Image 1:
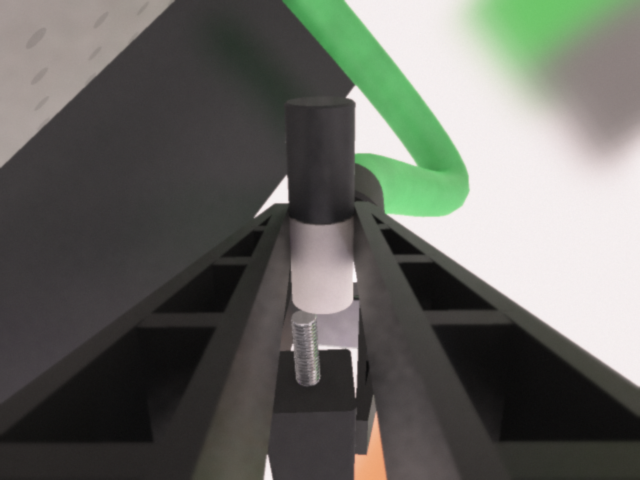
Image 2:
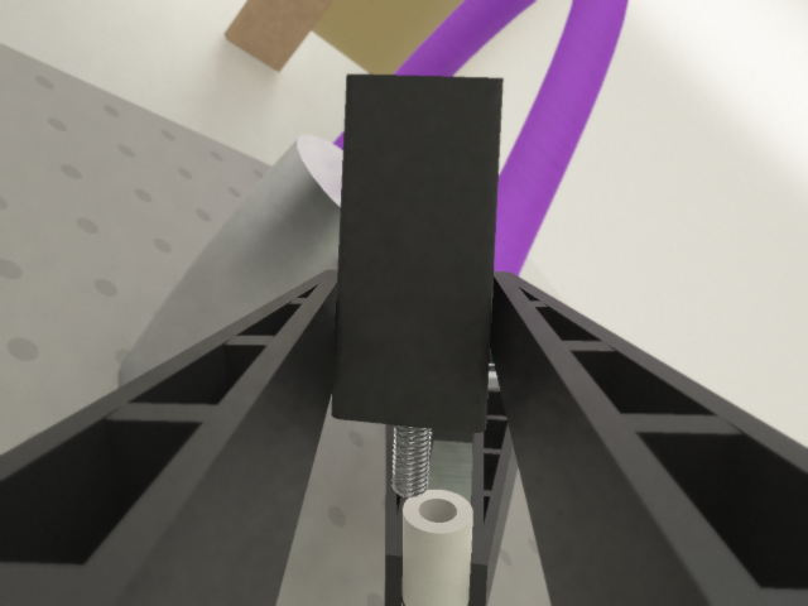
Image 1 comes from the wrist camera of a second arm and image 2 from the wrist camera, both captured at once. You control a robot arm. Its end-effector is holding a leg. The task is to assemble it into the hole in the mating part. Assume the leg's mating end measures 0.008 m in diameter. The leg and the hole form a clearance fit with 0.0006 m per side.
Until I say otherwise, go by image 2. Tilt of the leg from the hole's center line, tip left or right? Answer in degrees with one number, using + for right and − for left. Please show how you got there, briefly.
Tip at [409, 487]
50 mm back along its center line: [420, 268]
If it were straight, that would be at [412, 266]
The difference has a component of 8.2 px right
At about 5.15 px/mm, that's 8.2 / 5.15 = 1.6 mm
Its tail end leans asin(1.6 / 50) = 2° that way, so its tip points left
Final answer: -2
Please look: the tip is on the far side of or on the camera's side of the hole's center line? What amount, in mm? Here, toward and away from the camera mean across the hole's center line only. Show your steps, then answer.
Tip at [409, 487], hole at [437, 510]
Gap along the axis ≈ 11.7 mm
Pushed straight in, it lands at [409, 532]
Its miss has a component of 22.9 px towards the camera
Scale that way ≈ 2.76 px/mm
Offset = 22.9 / 2.76 = 8.3 mm
Final answer: 8.3 mm to the camera's side
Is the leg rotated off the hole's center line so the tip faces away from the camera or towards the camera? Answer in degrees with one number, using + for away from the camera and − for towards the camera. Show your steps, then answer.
If it were straight, the leg would be seen about 56° from end-on
It's seen about 54° from end-on
Its tail end leans 56 - 54 = 2° towards the camera, so its tip points away from the camera
Final answer: 2
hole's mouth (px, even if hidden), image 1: [322, 297]
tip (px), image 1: [303, 316]
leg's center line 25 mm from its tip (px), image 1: [308, 381]
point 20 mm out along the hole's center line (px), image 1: [323, 357]
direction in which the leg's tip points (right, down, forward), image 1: [-0.06, -0.90, -0.42]
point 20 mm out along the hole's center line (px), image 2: [439, 435]
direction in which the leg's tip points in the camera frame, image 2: [-0.03, 0.94, 0.33]
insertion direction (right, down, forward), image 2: [0.00, 0.95, 0.30]
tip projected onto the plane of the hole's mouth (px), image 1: [302, 282]
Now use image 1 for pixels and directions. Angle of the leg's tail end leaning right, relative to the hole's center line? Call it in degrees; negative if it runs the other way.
2
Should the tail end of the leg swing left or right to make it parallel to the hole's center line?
left
